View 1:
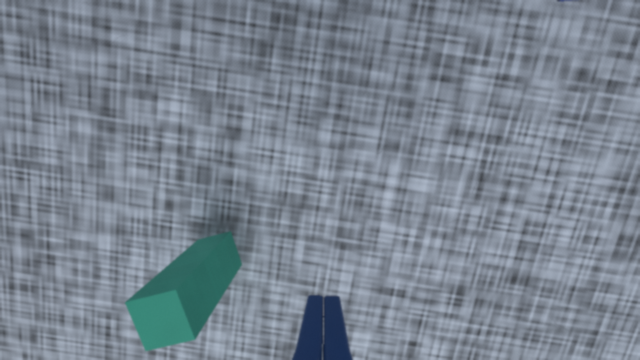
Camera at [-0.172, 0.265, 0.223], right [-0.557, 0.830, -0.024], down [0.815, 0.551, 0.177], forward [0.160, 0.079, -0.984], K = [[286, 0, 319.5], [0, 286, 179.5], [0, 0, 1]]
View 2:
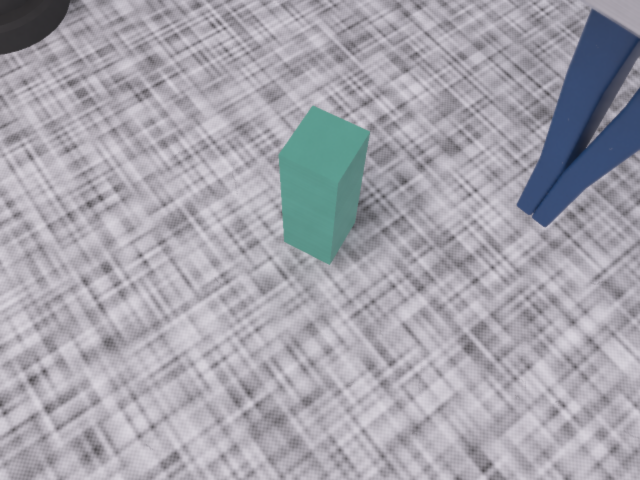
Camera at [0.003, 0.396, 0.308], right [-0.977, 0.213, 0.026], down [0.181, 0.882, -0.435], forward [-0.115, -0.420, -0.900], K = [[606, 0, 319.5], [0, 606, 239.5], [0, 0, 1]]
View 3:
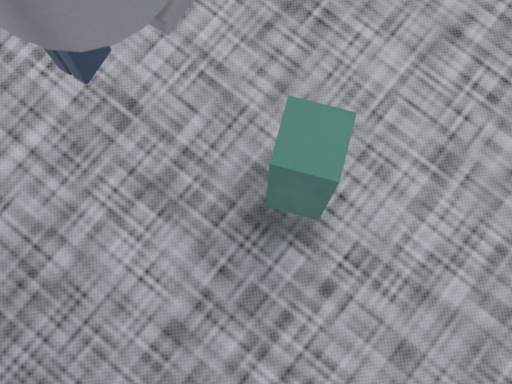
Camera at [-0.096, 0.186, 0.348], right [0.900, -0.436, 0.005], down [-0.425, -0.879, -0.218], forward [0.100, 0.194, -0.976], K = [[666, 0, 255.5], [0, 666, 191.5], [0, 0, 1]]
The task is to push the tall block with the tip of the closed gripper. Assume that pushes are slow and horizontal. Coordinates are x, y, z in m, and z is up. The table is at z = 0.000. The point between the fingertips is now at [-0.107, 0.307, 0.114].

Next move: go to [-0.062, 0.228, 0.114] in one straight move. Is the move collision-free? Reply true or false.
true
